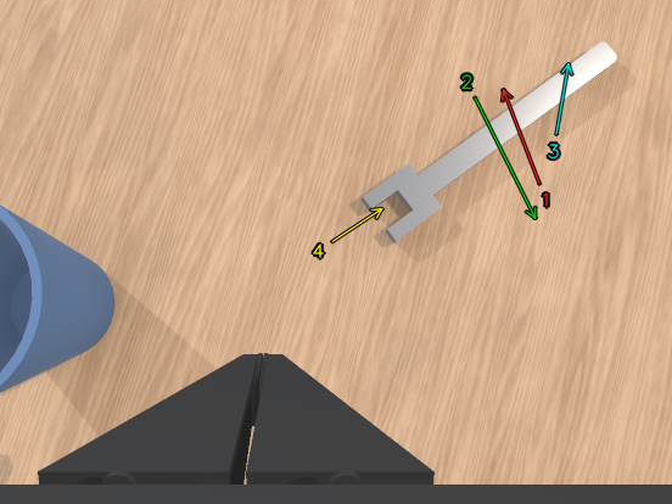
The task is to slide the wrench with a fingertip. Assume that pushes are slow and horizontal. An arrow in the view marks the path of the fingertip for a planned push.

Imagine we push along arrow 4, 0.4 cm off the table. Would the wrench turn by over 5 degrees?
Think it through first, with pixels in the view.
The push goes from (332, 241) to (381, 208).
In the view, it goes mostly right.
The center of mass is at (484, 142).
The push's line passes through the center of mass.
Pushing right, through the center of mass, slides it with almost no turn.
Answer: No.
